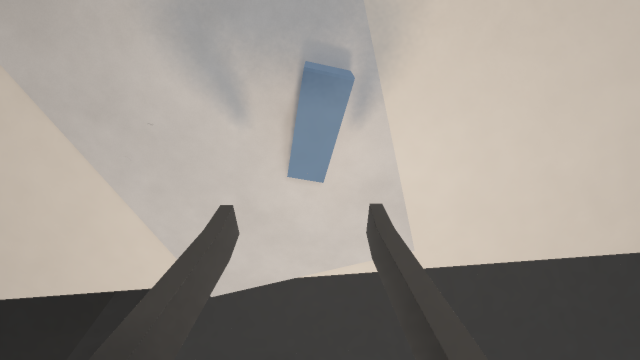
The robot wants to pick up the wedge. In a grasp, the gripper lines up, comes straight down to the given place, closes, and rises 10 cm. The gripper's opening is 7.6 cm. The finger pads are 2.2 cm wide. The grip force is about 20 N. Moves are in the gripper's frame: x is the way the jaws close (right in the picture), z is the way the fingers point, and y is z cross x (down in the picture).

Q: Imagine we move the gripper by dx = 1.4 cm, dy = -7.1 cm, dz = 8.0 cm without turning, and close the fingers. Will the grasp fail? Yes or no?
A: No

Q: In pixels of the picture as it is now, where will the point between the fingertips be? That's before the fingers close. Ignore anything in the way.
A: [324, 65]

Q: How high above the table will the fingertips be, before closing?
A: 0.8 cm
